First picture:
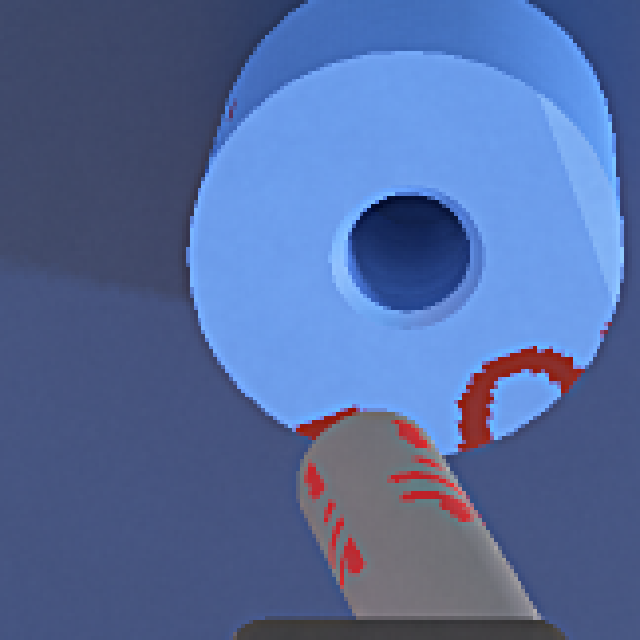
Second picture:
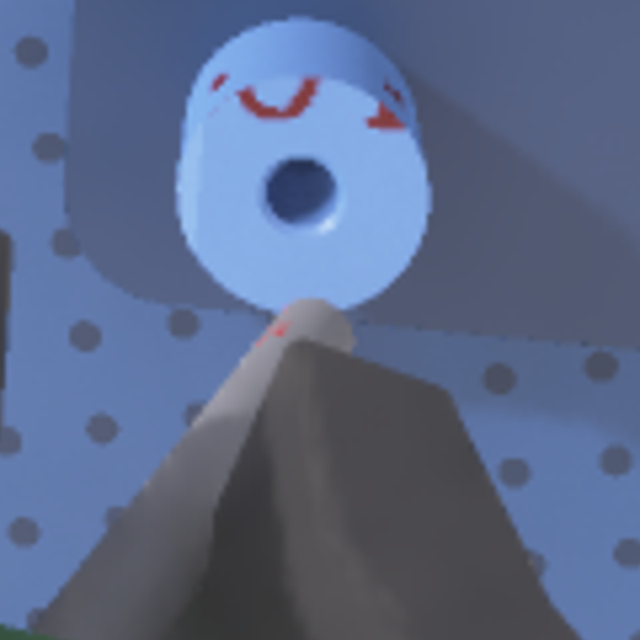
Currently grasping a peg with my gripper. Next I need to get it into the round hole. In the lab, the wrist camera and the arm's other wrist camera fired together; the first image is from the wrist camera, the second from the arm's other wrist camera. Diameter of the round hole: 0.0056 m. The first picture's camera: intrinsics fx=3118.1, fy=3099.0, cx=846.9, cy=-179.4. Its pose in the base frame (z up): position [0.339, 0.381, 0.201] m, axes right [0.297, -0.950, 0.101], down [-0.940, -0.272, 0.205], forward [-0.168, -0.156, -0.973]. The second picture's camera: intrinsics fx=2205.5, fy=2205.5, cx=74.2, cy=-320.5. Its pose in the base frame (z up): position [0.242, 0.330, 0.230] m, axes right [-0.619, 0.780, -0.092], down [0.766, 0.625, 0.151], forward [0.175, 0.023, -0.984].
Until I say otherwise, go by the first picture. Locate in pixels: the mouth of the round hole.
(407, 257)
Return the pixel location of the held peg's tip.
(367, 474)
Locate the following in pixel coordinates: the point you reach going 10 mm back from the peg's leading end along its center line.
(431, 590)
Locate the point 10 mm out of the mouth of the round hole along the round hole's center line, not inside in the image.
(398, 339)
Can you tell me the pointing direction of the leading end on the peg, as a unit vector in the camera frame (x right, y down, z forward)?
[-0.36, -0.21, 0.91]
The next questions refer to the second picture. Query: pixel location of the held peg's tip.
(314, 336)
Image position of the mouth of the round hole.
(302, 196)
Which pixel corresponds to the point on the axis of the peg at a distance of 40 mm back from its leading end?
(132, 588)
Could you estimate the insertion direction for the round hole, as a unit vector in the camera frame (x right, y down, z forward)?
[0.09, -0.15, 0.98]
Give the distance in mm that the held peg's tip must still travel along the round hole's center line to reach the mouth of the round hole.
23.8 mm
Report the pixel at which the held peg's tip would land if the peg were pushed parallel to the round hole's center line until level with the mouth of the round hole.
(310, 199)
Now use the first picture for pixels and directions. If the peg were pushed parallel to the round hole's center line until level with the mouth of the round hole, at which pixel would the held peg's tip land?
(393, 258)
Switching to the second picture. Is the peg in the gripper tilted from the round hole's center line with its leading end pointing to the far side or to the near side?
Far side
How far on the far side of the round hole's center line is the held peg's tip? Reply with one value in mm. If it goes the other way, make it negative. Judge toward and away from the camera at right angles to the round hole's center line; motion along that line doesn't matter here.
0.3
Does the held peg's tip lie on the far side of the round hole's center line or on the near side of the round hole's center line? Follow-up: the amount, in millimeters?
Far side, 0.3 mm
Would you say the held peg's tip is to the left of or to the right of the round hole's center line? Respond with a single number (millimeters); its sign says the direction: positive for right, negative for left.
0.6
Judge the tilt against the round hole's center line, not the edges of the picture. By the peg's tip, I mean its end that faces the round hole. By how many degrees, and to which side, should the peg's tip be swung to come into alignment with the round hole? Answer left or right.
14 degrees, left
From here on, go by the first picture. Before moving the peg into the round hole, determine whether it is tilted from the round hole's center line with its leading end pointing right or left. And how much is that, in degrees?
Left, 15 degrees
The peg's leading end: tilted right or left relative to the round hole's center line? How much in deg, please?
Left, 15 degrees
